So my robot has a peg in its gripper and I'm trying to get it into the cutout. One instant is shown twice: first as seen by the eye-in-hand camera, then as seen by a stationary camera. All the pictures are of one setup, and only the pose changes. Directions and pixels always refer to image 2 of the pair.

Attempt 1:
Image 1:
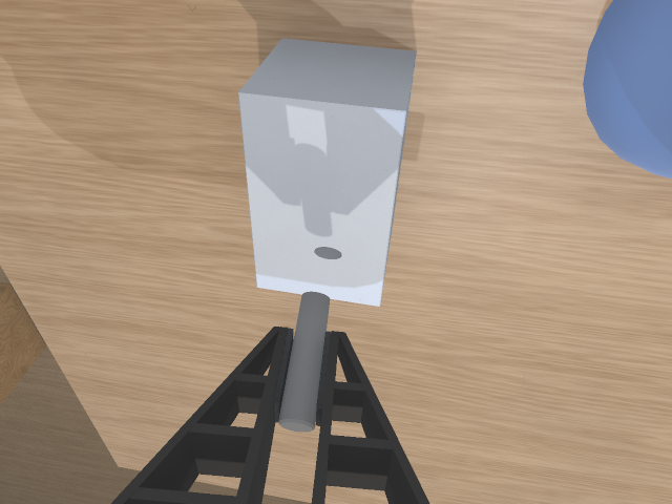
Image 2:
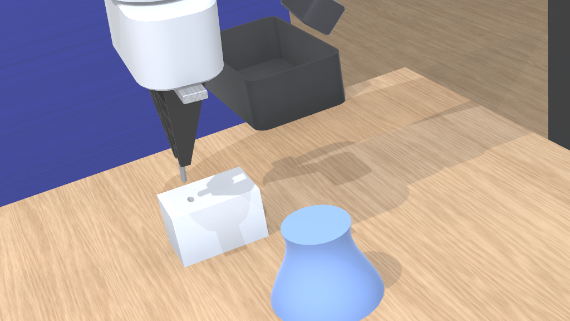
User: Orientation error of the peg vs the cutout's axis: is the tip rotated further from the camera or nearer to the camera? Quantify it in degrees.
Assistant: further, 5 degrees
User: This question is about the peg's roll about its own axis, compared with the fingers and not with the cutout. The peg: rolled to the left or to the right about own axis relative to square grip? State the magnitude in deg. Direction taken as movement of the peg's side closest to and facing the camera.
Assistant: left, 7 degrees
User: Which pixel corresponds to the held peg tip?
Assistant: (184, 179)
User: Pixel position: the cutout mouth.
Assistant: (190, 199)
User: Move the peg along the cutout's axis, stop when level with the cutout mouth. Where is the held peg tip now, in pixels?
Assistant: (189, 200)
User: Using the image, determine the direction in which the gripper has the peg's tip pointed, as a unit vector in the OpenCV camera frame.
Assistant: [0.06, 0.84, 0.54]

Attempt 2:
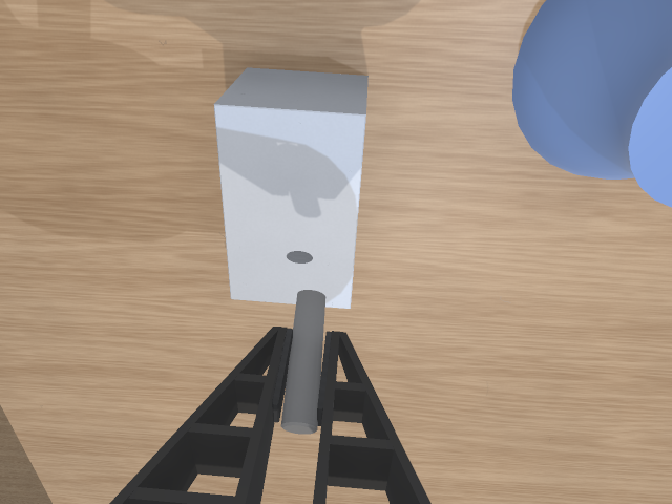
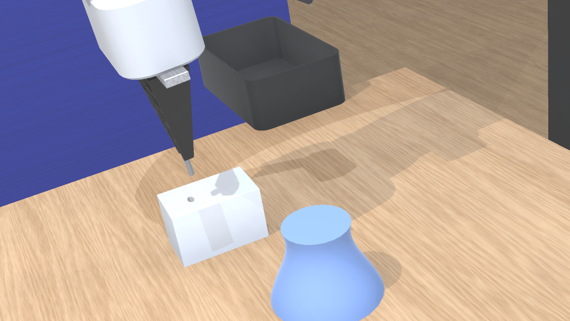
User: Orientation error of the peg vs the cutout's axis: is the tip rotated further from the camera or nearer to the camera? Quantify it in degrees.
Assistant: further, 4 degrees
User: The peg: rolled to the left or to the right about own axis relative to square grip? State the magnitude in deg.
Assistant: left, 8 degrees
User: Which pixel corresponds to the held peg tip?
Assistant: (191, 173)
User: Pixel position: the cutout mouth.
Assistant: (190, 199)
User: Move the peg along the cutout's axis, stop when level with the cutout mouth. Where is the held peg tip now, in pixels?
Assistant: (198, 201)
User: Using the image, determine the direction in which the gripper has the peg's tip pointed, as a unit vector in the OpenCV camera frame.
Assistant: [0.25, 0.81, 0.53]

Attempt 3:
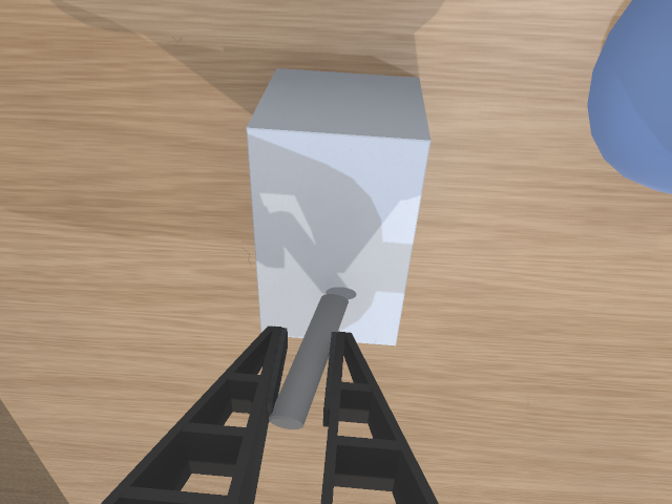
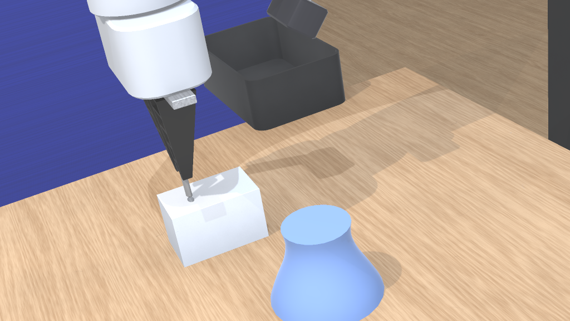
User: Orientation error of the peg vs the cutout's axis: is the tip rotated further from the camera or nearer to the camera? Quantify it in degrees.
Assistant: nearer, 11 degrees
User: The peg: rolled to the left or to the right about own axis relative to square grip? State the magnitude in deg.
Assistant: right, 7 degrees
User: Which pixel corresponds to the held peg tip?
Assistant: (189, 195)
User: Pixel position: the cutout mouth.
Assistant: (190, 199)
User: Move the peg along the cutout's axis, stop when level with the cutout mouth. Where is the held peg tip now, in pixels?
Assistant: (190, 198)
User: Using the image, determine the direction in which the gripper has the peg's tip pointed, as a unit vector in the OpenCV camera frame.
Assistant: [0.22, 0.93, 0.30]

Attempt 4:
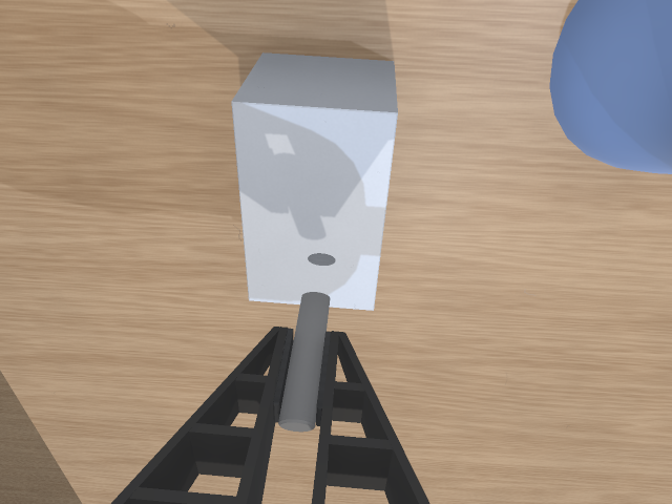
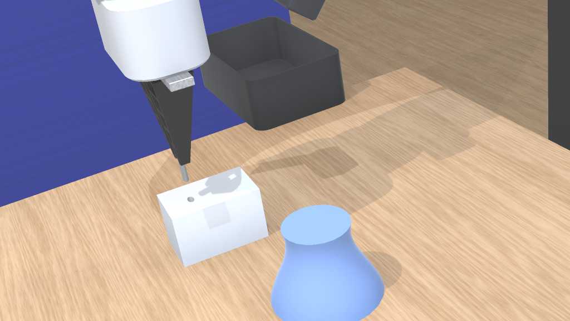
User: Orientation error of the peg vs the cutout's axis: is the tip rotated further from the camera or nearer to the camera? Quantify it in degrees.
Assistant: 0 degrees
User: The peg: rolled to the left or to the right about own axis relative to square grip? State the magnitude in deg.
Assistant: 0 degrees
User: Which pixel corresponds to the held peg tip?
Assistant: (185, 179)
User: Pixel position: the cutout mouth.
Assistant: (190, 199)
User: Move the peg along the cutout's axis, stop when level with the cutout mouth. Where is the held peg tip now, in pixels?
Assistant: (190, 199)
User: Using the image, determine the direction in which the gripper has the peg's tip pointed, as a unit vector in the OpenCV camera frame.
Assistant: [0.16, 0.87, 0.47]

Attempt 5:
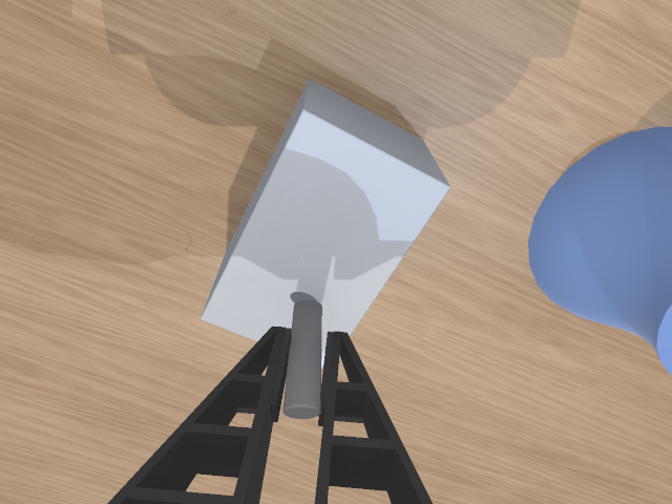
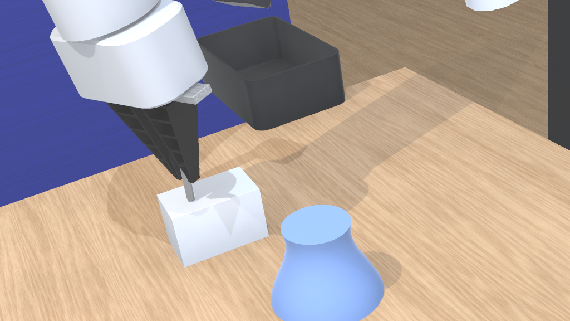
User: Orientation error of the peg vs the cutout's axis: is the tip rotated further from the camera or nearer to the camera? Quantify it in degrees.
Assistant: nearer, 1 degree
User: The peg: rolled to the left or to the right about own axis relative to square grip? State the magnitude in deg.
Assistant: 0 degrees
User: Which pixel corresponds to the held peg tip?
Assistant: (190, 198)
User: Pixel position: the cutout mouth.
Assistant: (190, 199)
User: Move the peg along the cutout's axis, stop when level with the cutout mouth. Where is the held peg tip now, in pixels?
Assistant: (191, 200)
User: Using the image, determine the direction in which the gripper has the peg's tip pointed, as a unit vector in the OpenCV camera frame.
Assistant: [0.14, 0.88, 0.45]

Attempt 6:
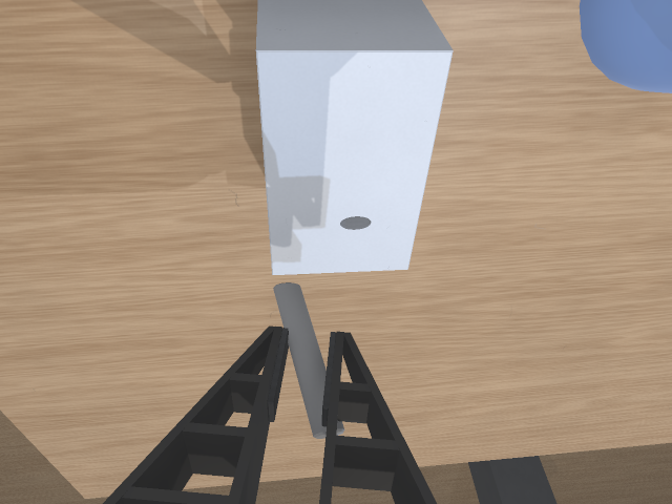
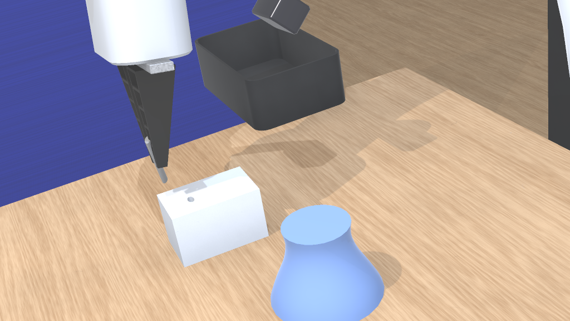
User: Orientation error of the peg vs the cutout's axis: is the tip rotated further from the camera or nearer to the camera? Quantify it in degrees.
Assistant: further, 13 degrees
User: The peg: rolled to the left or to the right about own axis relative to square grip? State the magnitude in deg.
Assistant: left, 24 degrees
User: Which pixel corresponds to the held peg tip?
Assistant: (165, 180)
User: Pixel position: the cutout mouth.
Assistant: (190, 199)
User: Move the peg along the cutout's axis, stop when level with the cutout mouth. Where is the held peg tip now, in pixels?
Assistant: (168, 193)
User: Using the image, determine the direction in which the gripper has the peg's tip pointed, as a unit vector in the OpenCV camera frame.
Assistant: [0.21, 0.72, 0.67]
